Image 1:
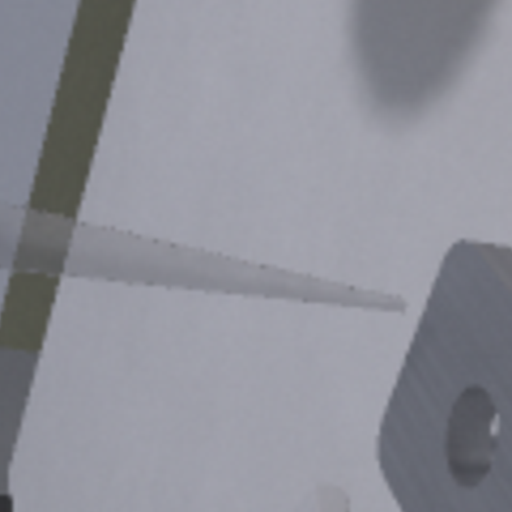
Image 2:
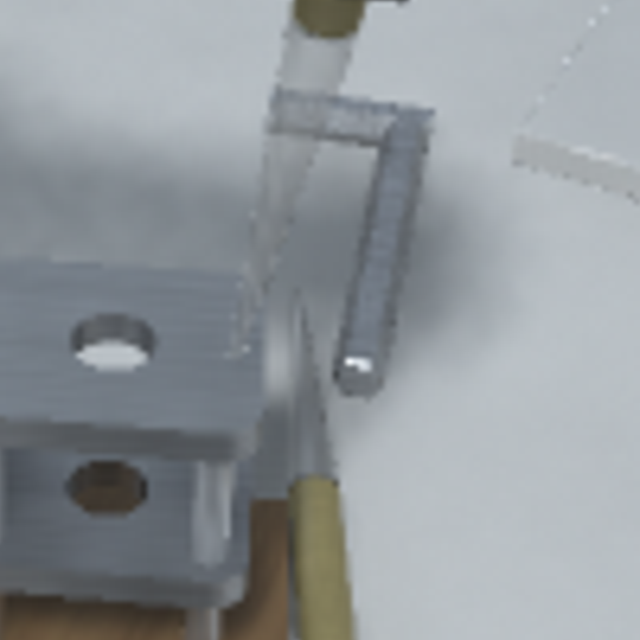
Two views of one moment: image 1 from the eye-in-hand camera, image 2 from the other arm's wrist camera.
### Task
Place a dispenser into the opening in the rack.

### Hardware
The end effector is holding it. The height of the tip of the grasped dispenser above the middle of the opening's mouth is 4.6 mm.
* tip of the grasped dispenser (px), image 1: (404, 305)
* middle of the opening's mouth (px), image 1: (470, 436)
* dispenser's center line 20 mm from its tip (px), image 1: (231, 275)
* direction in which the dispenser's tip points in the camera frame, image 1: [0.98, 0.17, -0.06]
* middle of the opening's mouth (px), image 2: (113, 340)
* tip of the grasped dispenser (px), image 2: (234, 356)
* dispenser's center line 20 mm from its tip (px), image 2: (268, 229)
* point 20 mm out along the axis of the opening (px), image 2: (118, 219)
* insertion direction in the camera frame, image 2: [0.03, 0.78, 0.62]
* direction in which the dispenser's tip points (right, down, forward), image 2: [-0.11, 0.79, 0.60]
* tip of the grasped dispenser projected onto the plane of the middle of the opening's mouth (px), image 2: (232, 383)
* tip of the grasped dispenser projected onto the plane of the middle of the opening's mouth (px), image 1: (441, 311)
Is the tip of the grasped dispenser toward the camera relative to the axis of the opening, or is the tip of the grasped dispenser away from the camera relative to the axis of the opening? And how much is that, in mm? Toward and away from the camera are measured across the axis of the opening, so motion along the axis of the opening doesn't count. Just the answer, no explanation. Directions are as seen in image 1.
away, 10.4 mm
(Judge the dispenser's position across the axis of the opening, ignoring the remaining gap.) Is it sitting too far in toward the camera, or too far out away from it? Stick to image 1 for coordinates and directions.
Too far out away from it
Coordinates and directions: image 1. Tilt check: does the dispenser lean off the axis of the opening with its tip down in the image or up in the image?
down
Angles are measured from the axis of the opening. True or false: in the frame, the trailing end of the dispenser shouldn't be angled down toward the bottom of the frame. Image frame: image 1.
False
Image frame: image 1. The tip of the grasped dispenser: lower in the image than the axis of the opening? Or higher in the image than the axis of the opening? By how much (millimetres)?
higher, 13.4 mm
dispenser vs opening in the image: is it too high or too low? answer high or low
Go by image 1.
high
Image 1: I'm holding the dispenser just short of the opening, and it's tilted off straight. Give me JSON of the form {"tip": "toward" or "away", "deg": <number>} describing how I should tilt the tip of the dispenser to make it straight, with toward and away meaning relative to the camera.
{"tip": "away", "deg": 8}
